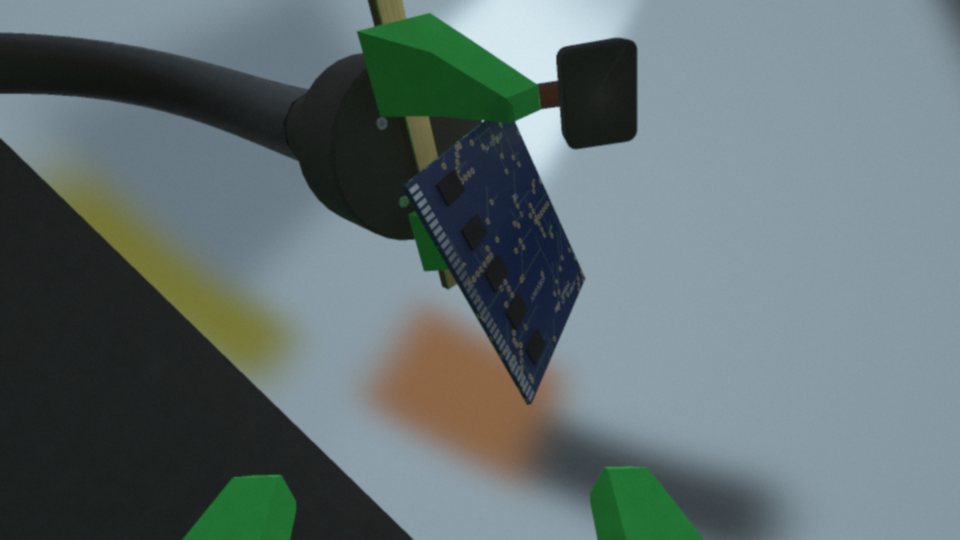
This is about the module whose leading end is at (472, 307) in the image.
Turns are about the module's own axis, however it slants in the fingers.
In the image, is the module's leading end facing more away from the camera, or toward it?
Toward

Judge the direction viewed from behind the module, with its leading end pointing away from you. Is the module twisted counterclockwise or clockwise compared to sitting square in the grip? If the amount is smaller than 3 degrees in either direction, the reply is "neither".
Clockwise
